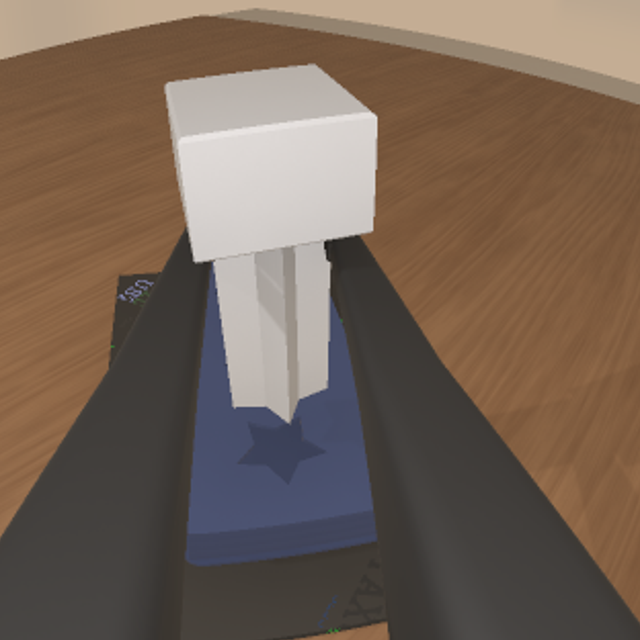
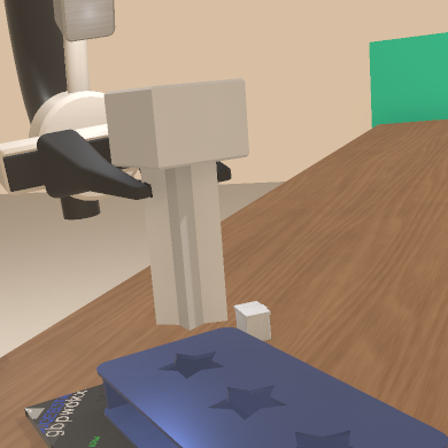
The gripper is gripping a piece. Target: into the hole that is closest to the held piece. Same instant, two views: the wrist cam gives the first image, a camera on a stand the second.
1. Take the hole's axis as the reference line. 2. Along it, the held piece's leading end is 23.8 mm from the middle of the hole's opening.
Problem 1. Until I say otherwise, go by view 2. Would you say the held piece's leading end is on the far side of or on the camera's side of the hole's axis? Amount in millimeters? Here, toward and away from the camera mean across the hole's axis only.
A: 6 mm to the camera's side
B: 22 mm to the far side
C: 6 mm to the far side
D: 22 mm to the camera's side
A
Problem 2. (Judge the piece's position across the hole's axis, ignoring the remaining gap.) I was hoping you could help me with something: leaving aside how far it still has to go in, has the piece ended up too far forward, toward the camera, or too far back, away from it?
forward
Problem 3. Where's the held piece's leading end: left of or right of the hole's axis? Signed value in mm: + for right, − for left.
3
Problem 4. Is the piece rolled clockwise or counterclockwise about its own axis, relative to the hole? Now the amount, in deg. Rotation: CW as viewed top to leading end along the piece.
counterclockwise, 4.1°
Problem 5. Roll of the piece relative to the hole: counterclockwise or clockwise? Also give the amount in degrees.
counterclockwise, 4.1°
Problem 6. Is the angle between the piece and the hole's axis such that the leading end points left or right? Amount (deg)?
left, 1.9°
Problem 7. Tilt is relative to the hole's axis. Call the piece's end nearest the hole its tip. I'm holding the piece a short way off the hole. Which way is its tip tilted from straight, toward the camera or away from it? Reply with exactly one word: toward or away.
toward
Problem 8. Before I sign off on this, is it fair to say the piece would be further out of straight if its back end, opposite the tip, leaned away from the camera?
Yes
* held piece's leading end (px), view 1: (277, 386)
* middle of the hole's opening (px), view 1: (280, 447)
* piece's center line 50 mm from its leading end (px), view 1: (269, 264)
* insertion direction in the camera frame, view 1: [0.02, 0.87, 0.49]
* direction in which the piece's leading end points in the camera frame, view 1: [0.07, 0.86, 0.51]
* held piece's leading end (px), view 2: (192, 319)
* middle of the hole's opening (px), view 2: (191, 363)
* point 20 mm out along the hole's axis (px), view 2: (186, 323)
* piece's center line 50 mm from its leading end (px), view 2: (182, 205)
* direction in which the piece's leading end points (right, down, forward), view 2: [0.09, 0.95, 0.30]
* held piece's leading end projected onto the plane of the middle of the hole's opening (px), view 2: (199, 368)
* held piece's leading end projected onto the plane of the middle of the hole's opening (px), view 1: (277, 432)
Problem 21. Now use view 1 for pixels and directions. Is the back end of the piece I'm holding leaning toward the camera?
Yes.
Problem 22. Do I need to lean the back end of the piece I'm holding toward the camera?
No.
